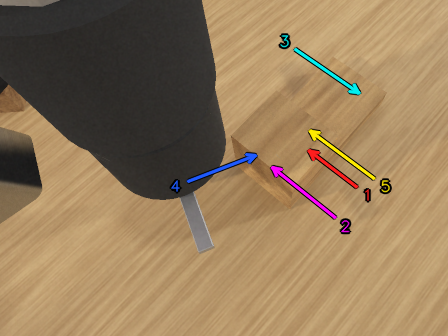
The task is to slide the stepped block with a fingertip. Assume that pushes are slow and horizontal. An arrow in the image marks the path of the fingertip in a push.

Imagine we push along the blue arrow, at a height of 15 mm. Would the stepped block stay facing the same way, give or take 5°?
Yes
